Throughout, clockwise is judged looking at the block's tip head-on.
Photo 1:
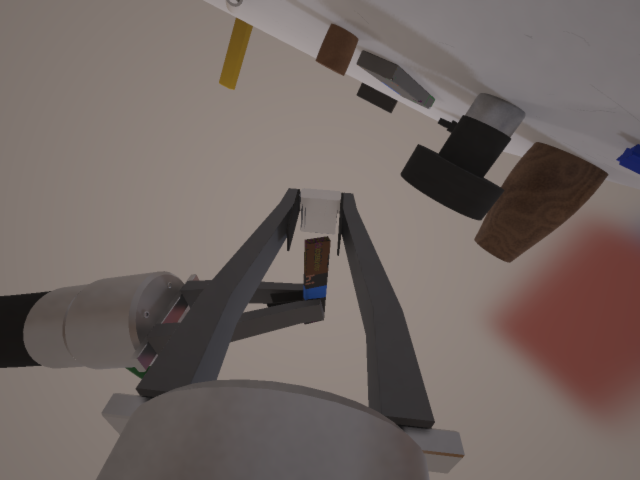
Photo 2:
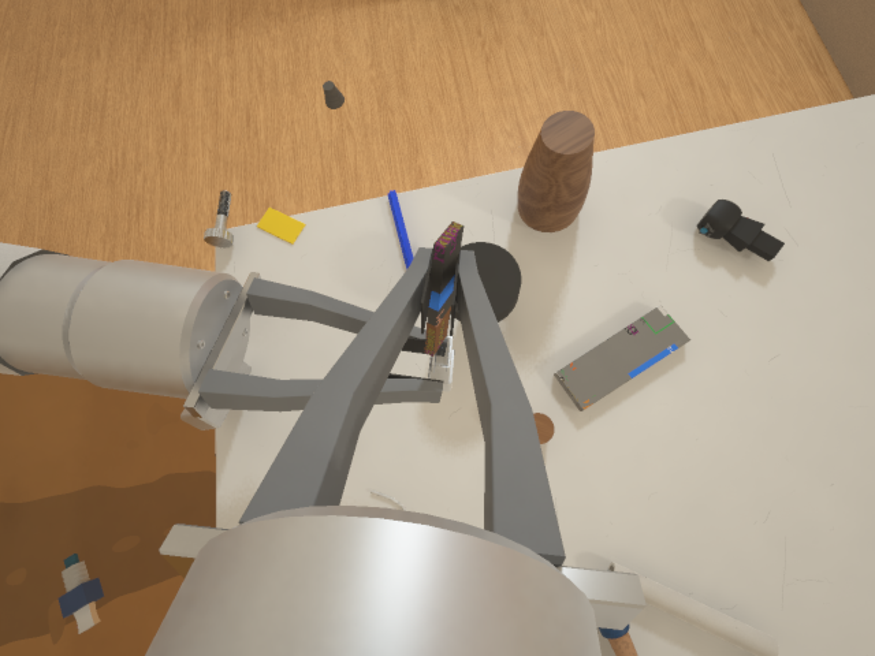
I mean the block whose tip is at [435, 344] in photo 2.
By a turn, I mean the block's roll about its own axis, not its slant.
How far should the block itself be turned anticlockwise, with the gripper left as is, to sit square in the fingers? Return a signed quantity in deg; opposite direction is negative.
-23

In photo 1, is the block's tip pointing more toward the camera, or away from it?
toward
